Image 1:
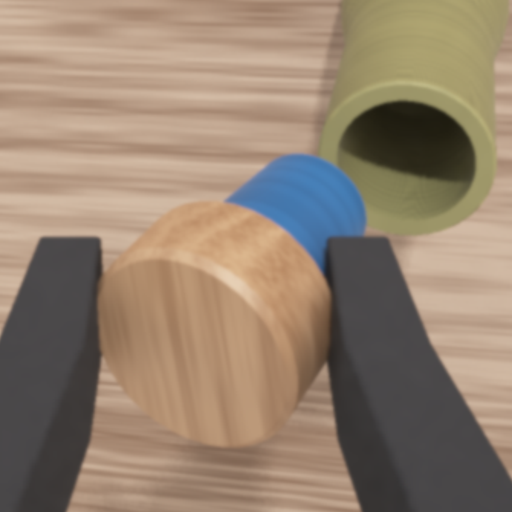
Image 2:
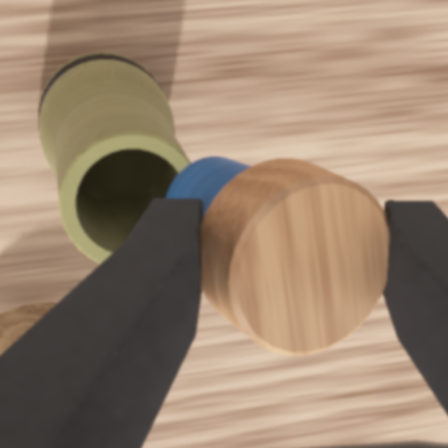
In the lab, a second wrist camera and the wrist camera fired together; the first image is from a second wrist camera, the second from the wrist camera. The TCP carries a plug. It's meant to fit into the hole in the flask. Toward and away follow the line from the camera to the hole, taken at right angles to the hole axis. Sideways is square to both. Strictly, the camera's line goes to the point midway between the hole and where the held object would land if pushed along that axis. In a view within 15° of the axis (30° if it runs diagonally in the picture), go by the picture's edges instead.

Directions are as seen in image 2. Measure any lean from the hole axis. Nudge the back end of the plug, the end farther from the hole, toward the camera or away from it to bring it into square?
Toward the camera
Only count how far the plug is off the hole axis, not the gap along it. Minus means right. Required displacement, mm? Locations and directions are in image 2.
13.4 mm
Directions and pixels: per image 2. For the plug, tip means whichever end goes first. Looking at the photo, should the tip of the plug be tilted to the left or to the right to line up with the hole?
To the right.
